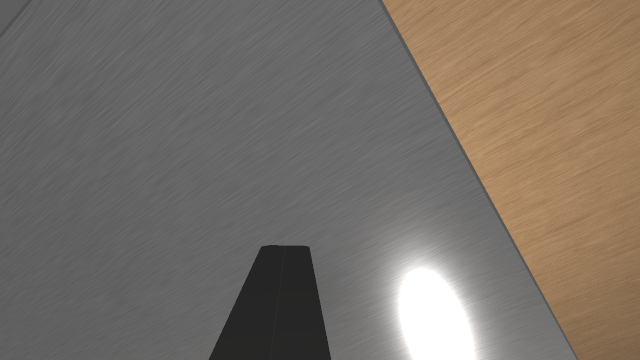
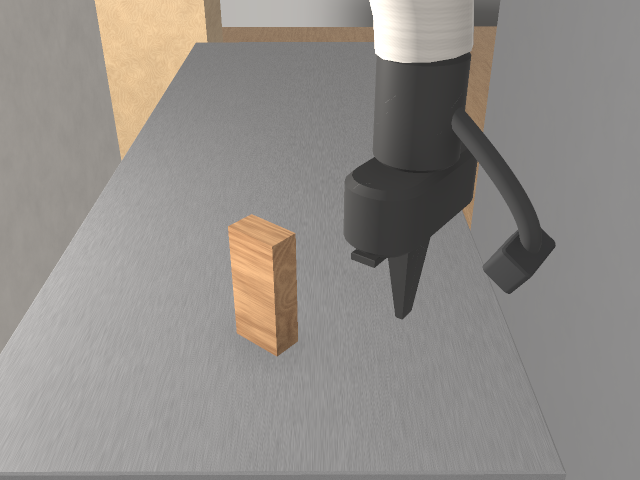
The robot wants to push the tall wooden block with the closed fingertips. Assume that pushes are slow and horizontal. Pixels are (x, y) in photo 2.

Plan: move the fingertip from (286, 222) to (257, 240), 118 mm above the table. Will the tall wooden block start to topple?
Yes.
